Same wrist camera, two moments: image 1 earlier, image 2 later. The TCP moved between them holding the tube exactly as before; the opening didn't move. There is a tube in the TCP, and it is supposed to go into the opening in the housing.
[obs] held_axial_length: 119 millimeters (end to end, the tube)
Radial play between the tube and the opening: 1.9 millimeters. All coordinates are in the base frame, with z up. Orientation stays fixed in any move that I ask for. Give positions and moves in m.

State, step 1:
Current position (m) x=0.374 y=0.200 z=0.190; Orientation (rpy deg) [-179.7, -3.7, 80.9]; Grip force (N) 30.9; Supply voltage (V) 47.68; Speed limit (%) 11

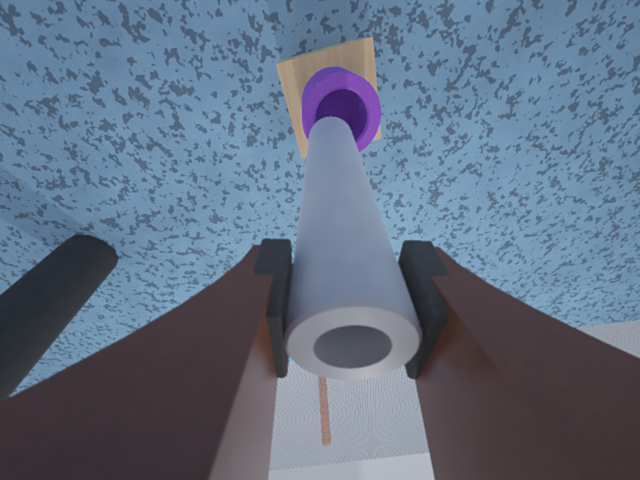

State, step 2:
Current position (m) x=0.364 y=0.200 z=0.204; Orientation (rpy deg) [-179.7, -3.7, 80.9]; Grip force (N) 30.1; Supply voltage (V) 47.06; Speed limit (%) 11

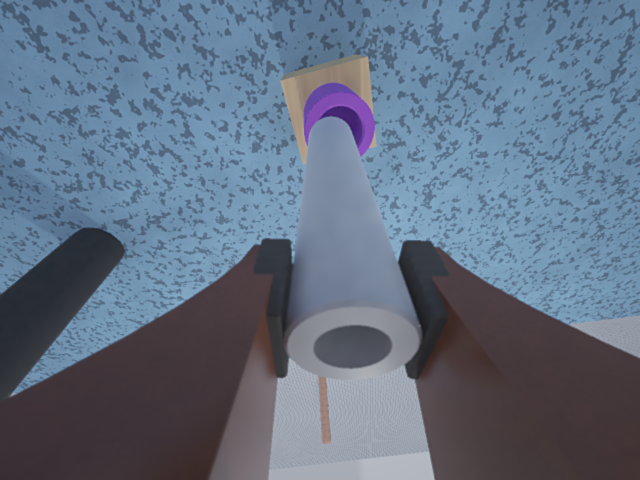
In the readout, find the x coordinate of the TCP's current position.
0.364
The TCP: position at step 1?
x=0.374 y=0.200 z=0.190
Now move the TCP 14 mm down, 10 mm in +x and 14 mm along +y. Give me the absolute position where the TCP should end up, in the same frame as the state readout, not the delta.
x=0.374 y=0.214 z=0.190
